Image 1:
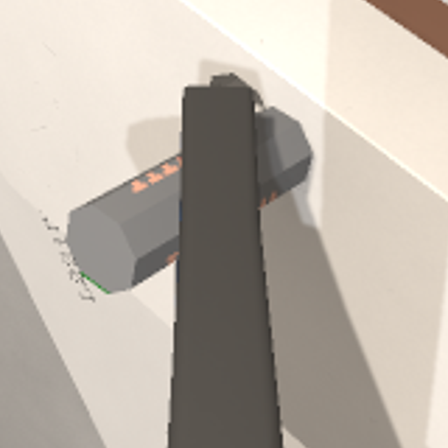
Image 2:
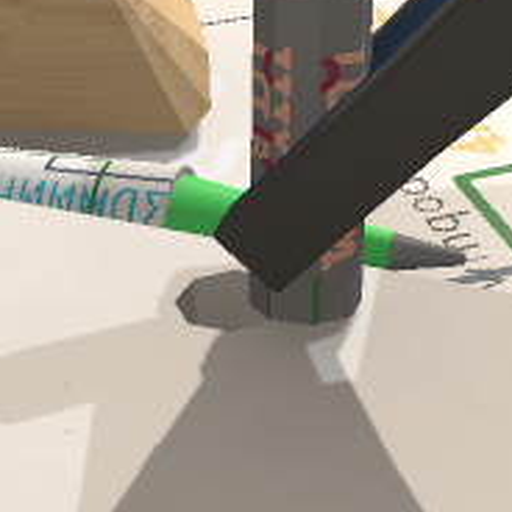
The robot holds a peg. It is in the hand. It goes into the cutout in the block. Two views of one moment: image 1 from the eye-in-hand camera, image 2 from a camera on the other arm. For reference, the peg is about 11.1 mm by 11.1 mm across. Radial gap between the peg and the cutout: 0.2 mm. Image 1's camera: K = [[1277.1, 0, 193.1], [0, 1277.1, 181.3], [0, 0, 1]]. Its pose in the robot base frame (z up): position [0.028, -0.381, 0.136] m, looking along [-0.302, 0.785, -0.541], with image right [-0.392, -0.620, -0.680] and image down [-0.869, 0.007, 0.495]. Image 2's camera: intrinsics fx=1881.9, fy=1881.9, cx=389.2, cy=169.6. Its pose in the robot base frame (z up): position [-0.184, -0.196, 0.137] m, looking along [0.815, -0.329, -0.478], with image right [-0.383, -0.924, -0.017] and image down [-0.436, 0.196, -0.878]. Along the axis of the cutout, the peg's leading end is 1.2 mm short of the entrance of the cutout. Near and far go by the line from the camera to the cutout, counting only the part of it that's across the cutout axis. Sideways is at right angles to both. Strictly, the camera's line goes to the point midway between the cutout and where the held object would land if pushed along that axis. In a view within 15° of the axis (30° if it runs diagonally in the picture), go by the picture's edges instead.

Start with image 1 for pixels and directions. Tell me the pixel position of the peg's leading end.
[278, 147]

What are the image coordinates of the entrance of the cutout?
[238, 111]

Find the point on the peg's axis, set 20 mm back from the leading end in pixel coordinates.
[183, 202]

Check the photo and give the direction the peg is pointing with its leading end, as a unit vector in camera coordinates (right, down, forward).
[0.65, -0.37, 0.66]

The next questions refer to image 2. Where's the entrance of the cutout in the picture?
[232, 299]

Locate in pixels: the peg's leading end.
[305, 302]

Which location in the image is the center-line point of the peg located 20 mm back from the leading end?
[310, 121]

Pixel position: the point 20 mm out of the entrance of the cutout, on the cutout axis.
[221, 134]

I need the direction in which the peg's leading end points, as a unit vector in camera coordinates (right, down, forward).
[-0.04, 0.95, 0.32]

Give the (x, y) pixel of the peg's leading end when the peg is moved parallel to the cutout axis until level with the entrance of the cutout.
[305, 311]

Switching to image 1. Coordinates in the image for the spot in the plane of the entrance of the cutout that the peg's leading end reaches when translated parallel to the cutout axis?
[283, 143]

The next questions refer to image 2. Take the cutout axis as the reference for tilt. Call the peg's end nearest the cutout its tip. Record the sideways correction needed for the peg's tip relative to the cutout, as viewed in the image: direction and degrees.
Right, 4°

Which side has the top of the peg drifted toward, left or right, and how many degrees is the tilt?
Right, 4°

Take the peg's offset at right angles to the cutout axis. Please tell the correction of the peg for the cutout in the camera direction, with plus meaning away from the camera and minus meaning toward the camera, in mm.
+3.2 mm

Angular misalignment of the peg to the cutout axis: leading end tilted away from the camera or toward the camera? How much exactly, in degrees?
Toward, 9°

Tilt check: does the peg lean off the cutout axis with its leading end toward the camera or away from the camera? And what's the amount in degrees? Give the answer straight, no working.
Toward, 9°

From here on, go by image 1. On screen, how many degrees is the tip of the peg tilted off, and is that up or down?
5°, down

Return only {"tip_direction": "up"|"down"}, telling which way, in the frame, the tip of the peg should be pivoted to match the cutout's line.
{"tip_direction": "up"}
